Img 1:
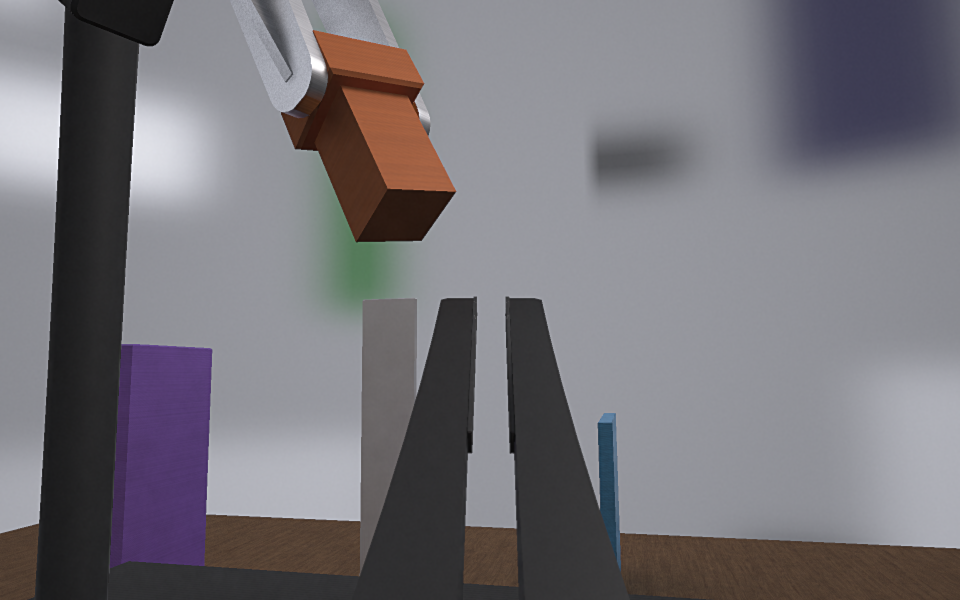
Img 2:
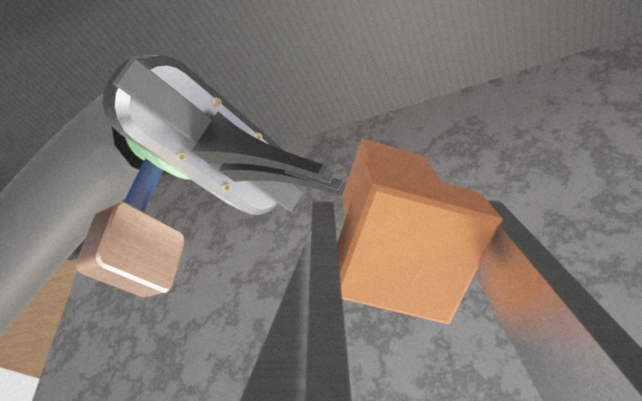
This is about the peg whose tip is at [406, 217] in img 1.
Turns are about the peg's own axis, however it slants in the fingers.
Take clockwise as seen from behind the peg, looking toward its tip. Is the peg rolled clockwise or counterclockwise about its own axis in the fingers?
clockwise
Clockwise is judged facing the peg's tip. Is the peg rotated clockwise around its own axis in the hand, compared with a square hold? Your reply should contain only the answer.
no
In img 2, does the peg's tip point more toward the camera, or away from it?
away
